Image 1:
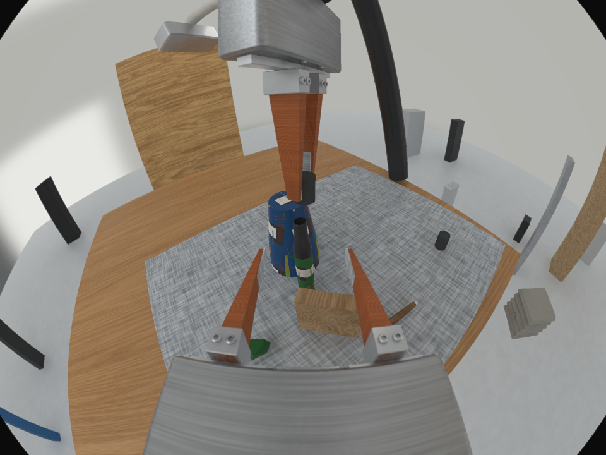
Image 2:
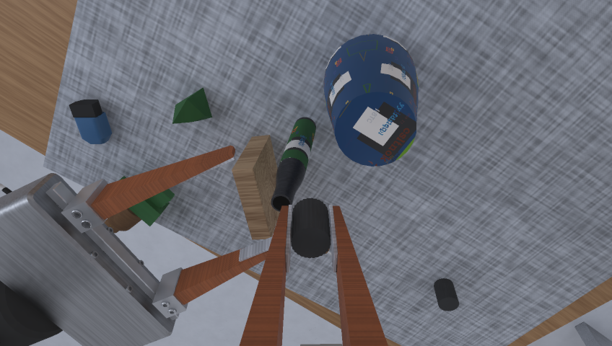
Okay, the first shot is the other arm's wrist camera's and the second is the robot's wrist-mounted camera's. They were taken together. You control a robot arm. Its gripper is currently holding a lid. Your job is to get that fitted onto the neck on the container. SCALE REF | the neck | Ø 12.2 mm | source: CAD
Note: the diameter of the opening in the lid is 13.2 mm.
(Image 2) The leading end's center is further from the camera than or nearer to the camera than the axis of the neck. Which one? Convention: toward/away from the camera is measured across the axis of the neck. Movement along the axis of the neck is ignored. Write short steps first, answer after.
Image 2: leading end at [310, 212], neck at [281, 203]
Image 1: leading end at [304, 200], neck at [299, 221]
Let g be the gap along the axis, d the offset away from image 2's camera, and s the offset to the right in image 2
s ≈ 16.7 mm
In image 2 it looks 0.1 mm out along the axis: 0.59 g + 0.81 d - 0.06 s = 0.1
In image 1 it looks 18.0 mm out along the axis: 0.79 g - 0.4 d + 0.46 s = 18.0
Solving: g = 10.0 mm, d = -6.0 mm
Answer: nearer
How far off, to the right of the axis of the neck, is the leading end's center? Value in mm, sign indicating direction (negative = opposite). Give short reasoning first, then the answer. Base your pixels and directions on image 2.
Leading end at [310, 212], neck at [281, 203]
Gap along the axis ≈ 10.0 mm
Pushed straight on, it lands at [312, 202]
Its miss has a component of 29.8 px to the right
Scale that way ≈ 1.78 px/mm
Offset = 29.8 / 1.78 = 16.7 mm
Answer: 16.7
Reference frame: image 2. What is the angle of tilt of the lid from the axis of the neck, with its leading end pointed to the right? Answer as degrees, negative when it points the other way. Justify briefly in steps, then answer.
Leading end at [310, 212]
20 mm back along its center line: [310, 237]
If it were straight, that would be at [305, 236]
The difference has a component of 4.8 px to the right
At about 2.05 px/mm, that's 4.8 / 2.05 = 2.3 mm
Its back end leans asin(2.3 / 20) = 7° that way, so its leading end points to the left
Answer: -7
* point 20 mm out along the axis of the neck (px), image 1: [297, 201]
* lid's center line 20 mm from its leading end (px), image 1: [304, 179]
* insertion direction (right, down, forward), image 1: [0.08, 0.77, 0.64]
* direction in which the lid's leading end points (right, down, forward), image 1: [0.02, 0.83, 0.56]
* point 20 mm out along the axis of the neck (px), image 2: [274, 225]
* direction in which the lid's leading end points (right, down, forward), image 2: [0.00, -0.50, 0.87]
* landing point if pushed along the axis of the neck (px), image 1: [305, 209]
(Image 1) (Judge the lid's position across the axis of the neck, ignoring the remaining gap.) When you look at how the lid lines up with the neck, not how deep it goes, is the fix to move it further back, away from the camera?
No
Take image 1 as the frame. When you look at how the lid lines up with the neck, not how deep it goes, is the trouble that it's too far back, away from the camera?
Yes
